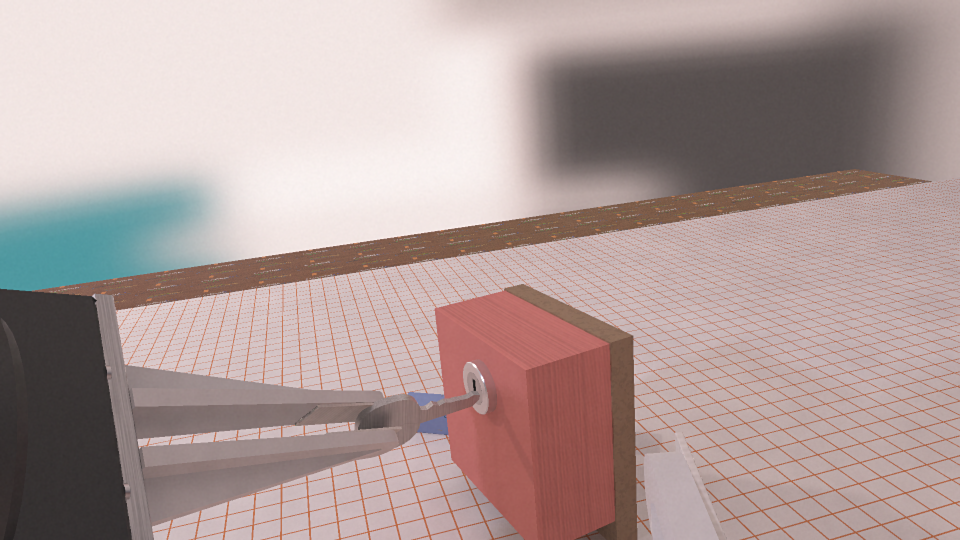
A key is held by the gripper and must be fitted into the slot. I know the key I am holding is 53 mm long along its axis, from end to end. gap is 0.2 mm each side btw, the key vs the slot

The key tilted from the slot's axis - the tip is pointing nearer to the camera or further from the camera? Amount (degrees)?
0°
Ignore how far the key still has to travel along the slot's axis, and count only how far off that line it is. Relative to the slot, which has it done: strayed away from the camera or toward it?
toward
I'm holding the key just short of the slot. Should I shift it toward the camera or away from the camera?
I should shift it away from the camera.
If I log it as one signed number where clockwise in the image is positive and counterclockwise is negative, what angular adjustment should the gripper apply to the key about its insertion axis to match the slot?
-20°
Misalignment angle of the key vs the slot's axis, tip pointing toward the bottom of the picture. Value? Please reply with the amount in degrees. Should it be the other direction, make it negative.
0
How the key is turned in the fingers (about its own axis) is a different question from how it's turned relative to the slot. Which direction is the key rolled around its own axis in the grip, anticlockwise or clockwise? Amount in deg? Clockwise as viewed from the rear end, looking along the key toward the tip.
24° anticlockwise
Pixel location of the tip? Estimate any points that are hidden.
(478, 395)
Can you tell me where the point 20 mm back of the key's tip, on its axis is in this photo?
(434, 409)
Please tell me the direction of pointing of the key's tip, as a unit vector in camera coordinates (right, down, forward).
[0.88, -0.21, 0.42]
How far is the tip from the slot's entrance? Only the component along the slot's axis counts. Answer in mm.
1.8 mm
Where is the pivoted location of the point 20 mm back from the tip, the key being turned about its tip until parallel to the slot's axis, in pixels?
(434, 409)
